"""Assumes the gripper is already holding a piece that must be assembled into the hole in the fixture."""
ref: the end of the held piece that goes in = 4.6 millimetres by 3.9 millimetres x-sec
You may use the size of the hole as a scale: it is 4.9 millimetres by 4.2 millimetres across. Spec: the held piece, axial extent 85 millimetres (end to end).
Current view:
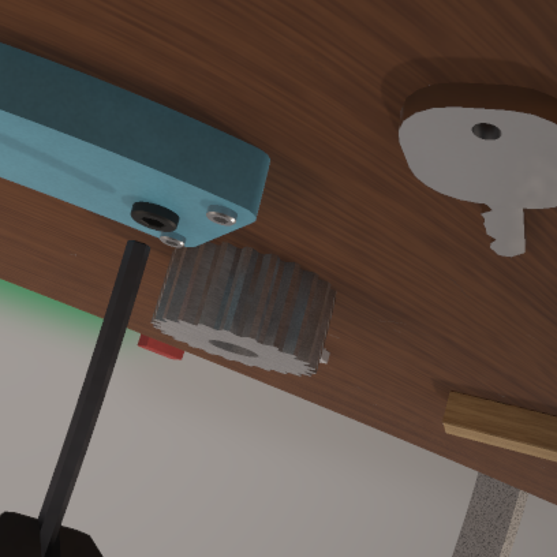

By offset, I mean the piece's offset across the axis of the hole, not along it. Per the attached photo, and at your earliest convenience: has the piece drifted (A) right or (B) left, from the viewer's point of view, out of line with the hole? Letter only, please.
B

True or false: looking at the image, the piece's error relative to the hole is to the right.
False

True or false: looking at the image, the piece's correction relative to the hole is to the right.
True

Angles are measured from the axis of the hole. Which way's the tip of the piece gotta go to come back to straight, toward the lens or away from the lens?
Away

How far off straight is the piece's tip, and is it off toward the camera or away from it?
6°, toward the camera

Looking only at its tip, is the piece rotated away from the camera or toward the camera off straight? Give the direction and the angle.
Toward the camera, 6°
